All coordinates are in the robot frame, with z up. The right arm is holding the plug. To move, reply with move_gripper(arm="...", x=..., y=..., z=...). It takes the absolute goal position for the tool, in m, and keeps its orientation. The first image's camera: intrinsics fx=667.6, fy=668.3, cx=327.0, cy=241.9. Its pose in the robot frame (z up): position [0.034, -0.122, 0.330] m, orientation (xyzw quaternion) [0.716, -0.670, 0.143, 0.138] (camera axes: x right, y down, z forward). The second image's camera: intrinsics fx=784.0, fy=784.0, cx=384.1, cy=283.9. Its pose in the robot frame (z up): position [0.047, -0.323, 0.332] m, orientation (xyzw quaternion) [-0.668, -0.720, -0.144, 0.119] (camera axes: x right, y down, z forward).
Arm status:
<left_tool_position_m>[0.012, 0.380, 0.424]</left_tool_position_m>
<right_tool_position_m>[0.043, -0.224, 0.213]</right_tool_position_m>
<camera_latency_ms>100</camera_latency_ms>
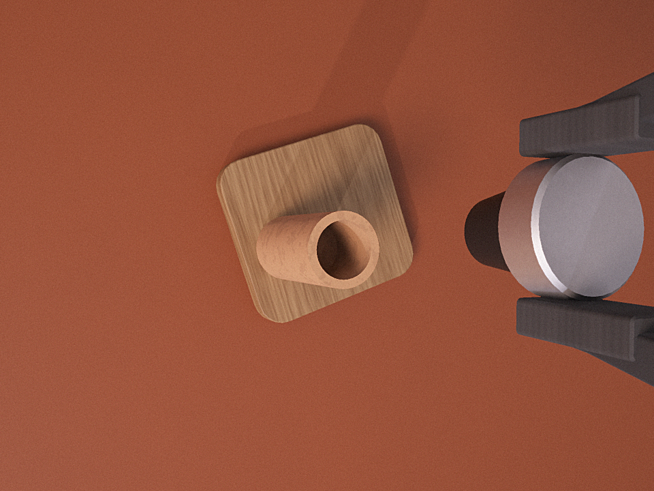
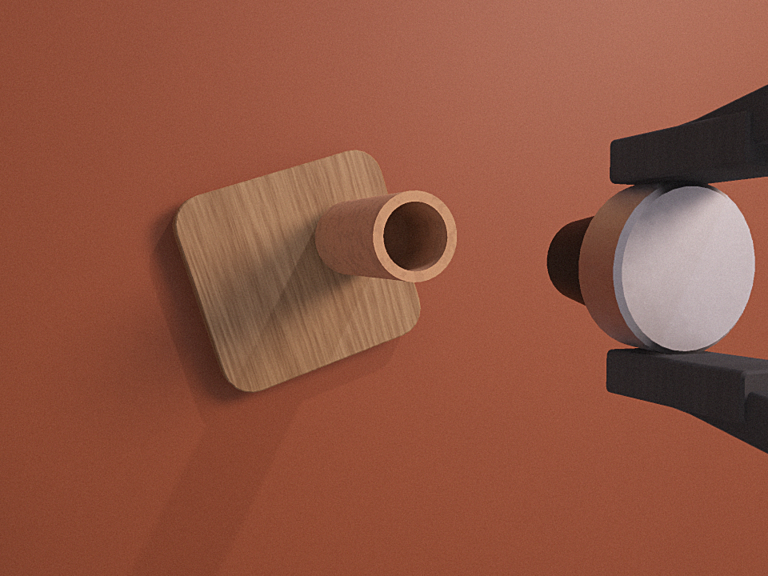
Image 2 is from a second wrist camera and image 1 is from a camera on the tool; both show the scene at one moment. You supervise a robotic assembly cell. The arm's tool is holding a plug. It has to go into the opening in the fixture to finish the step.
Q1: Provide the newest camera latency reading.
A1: 100 ms

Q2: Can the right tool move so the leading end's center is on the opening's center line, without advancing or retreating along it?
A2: move_gripper(arm="right", x=0.037, y=-0.224, z=0.213)
